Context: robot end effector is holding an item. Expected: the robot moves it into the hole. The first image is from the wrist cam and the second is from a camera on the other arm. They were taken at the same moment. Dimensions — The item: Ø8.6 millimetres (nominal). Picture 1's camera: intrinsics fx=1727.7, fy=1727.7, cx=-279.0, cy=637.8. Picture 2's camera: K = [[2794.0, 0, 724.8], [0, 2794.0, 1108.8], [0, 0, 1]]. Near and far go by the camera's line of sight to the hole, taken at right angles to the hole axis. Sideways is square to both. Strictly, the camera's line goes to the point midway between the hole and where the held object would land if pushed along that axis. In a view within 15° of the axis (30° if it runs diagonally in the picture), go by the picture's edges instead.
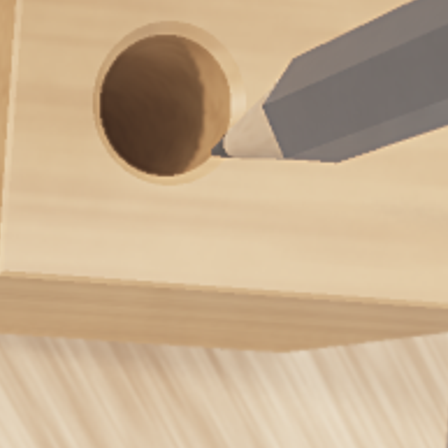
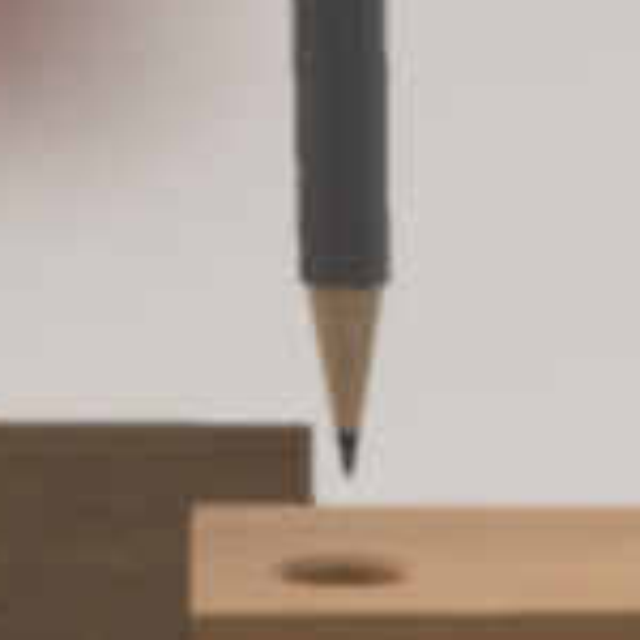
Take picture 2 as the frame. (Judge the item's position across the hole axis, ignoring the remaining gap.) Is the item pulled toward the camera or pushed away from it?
pulled

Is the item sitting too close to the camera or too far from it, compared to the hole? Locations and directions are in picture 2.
Too close
